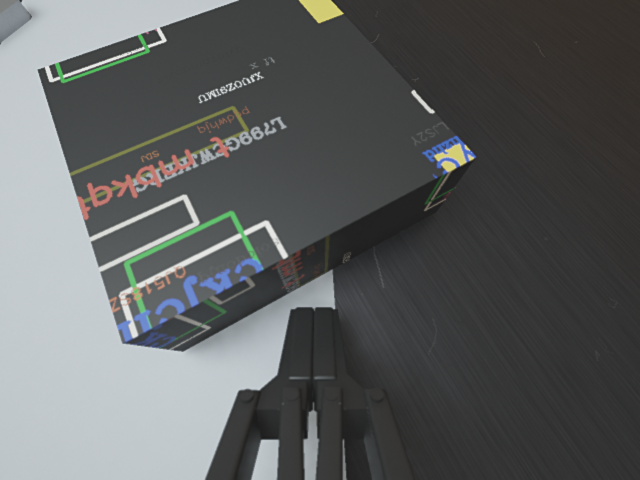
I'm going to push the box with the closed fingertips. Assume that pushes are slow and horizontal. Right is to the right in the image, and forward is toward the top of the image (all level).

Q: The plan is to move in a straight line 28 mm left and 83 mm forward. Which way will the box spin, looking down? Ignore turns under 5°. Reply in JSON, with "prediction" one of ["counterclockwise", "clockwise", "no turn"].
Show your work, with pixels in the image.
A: The push goes from (314, 322) to (266, 177).
In the image, it goes mostly up.
The center of mass is at (251, 146). Projected to the push's height, it's at (255, 159).
The push's line passes through the center of mass.
Pushing up, through the center of mass, slides it with almost no turn.
Answer: {"prediction": "no turn"}
